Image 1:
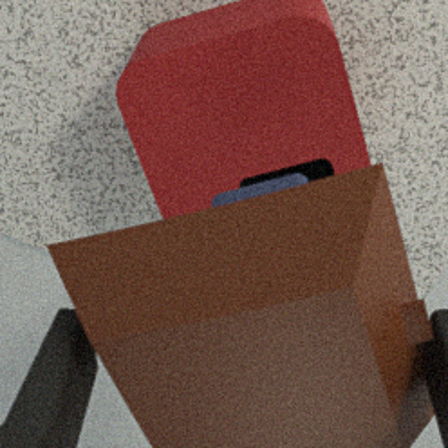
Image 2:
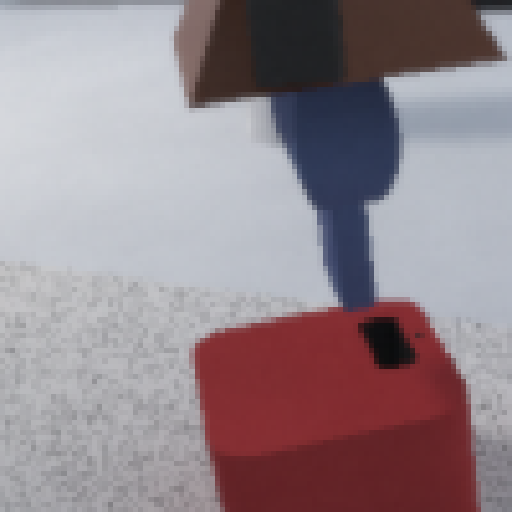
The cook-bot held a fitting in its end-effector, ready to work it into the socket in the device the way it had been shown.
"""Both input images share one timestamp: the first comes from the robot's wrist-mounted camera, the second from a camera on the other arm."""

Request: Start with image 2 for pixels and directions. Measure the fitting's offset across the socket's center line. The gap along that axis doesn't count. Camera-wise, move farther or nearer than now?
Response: Farther

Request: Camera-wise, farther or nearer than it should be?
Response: Nearer

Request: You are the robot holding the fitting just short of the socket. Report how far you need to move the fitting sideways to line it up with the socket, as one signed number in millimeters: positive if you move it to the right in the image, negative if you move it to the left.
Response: +6.5 mm

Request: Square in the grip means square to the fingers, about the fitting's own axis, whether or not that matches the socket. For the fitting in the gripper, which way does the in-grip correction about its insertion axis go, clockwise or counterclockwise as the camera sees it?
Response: clockwise

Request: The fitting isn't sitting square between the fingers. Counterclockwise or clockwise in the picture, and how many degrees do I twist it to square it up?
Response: Clockwise, 17°

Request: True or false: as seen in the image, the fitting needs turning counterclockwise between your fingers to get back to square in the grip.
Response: False
